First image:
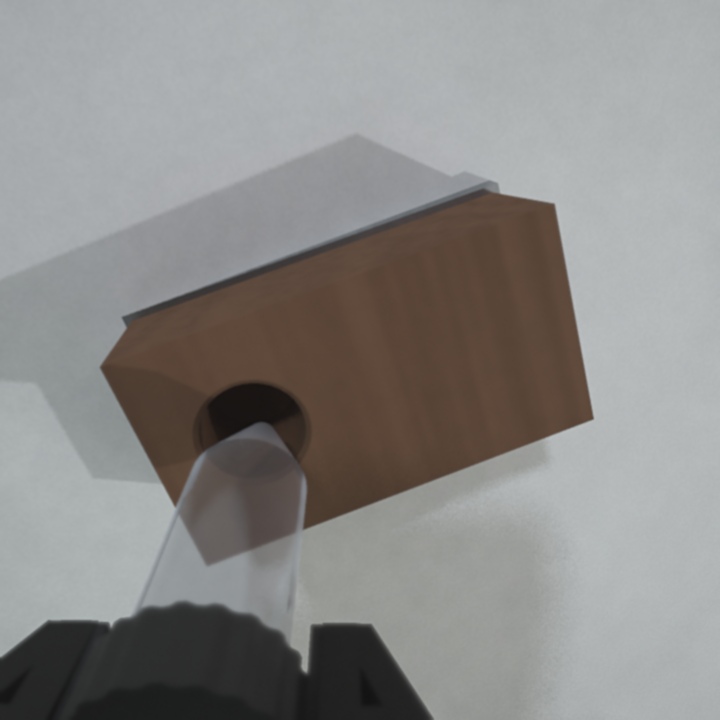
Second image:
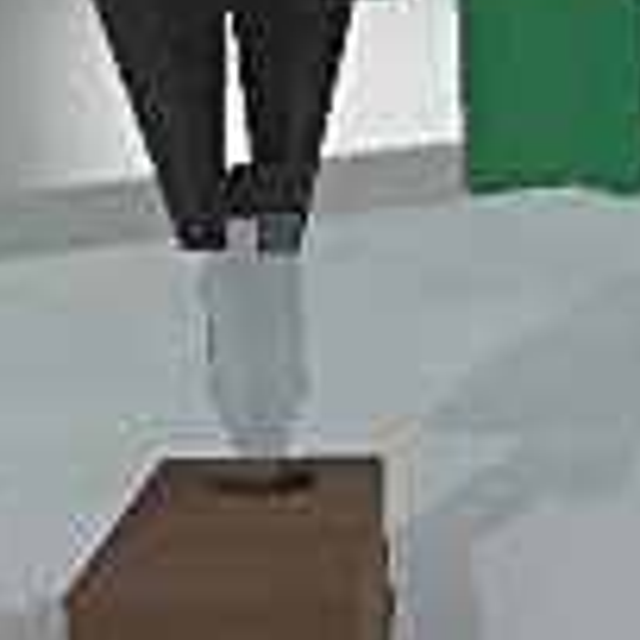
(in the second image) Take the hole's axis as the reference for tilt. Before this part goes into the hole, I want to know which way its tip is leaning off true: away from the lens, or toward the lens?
Toward the lens
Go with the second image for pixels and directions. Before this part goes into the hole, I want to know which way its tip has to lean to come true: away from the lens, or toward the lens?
Away from the lens
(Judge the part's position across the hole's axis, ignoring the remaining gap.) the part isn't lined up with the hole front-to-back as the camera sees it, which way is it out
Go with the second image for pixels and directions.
forward, toward the camera
